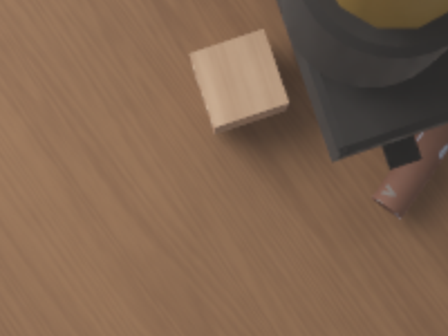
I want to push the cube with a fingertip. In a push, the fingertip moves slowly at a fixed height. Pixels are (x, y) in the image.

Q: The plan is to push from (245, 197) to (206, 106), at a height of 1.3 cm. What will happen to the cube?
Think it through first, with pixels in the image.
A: In the image, it goes mostly up.
The center of mass is at (238, 83).
The push's line passes left of the center of mass.
Pushing up, left of the center of mass, turns it clockwise.
Answer: It slides, and turns clockwise by about 35° (seen from above).
